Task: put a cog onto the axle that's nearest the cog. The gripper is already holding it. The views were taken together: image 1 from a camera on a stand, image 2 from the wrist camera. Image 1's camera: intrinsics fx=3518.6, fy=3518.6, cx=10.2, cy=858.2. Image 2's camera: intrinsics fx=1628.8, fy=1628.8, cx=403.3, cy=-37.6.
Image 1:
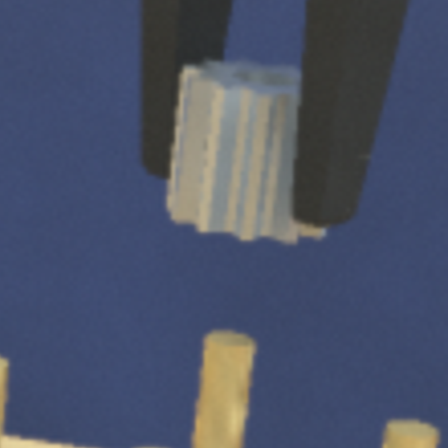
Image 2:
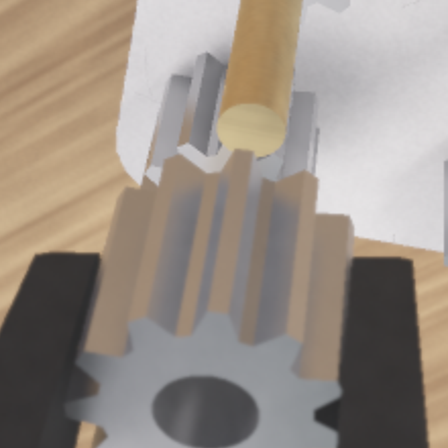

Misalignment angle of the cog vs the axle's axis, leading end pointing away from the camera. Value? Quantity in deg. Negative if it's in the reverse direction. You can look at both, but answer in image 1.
0
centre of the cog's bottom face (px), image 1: [247, 219]
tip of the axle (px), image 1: [230, 339]
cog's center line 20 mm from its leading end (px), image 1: [264, 86]
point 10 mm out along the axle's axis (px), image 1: [238, 274]
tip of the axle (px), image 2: [251, 130]
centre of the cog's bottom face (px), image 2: [232, 245]
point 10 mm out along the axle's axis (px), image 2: [241, 192]
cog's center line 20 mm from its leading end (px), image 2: [207, 403]
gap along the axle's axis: 18.3 mm
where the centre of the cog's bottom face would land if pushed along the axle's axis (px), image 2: [251, 127]
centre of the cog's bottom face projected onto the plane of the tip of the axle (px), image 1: [232, 338]
